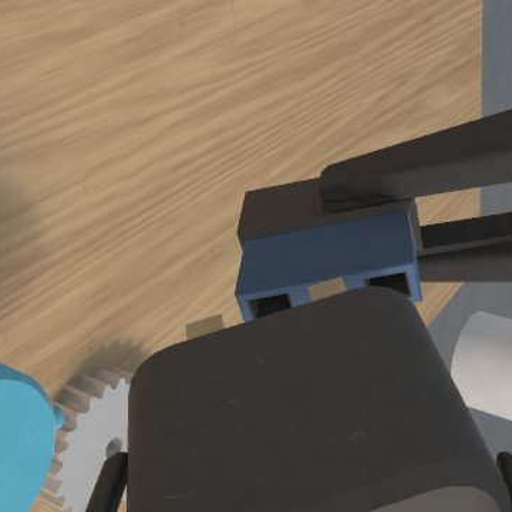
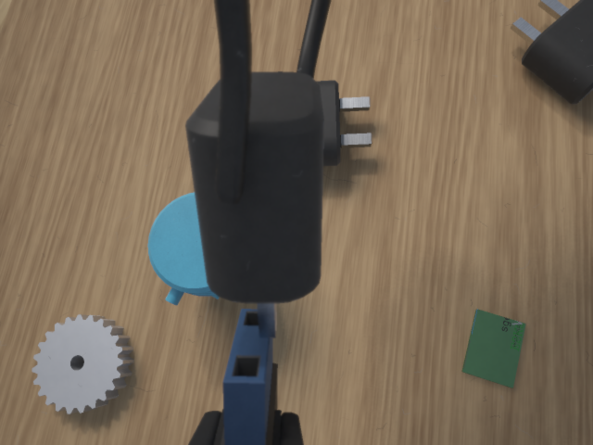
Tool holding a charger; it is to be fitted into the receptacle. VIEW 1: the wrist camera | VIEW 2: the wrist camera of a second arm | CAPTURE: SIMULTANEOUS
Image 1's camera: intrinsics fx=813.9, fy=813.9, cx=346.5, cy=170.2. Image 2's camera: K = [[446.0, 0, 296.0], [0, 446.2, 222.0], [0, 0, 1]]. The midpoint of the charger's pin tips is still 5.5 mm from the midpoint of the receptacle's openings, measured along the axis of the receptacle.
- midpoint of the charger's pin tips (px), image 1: (266, 307)
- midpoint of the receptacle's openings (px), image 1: (328, 298)
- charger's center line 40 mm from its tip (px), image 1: (308, 482)
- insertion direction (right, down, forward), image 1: [0.00, -0.47, 0.88]
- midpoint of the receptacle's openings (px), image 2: (251, 339)
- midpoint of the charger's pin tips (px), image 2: (271, 301)
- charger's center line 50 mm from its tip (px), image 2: (262, 121)
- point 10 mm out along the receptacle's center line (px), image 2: (251, 304)
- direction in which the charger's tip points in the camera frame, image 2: [0.01, 0.87, 0.49]
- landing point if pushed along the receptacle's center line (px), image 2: (271, 320)
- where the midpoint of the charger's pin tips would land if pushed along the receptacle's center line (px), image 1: (269, 288)
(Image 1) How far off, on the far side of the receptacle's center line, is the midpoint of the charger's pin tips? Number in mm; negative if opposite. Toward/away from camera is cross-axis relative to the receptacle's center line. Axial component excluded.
-1.2
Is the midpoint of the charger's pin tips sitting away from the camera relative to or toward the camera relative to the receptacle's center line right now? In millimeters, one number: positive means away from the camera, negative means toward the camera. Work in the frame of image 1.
-1.2
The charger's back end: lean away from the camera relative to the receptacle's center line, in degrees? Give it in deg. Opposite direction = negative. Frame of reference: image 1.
-2
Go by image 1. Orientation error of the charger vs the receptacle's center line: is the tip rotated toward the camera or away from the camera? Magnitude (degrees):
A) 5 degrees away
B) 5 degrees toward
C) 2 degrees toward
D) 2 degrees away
D
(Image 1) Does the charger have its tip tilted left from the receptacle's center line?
yes
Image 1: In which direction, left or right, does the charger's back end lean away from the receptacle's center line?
right
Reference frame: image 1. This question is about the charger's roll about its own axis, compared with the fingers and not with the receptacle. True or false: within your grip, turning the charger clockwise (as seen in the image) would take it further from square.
False
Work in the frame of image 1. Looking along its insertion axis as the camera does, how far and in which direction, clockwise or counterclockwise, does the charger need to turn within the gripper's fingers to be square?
It needs to turn 12° clockwise in the fingers.
